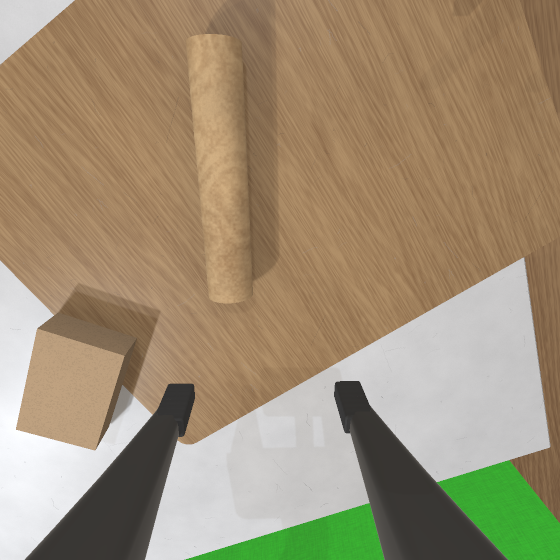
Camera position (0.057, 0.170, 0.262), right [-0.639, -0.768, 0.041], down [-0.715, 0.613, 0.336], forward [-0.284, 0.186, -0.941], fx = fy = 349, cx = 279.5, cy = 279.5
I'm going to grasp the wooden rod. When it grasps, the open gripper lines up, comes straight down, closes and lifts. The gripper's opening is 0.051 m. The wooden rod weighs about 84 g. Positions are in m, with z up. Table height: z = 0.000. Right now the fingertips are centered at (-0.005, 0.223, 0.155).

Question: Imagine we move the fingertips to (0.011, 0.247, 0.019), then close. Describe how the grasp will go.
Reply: It's held firmly, and lifts cleanly.

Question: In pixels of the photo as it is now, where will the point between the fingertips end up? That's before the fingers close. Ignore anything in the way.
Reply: (226, 277)

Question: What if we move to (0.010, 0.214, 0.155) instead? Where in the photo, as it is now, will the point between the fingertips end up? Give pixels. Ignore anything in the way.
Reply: (256, 350)

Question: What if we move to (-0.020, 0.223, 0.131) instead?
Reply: (288, 377)
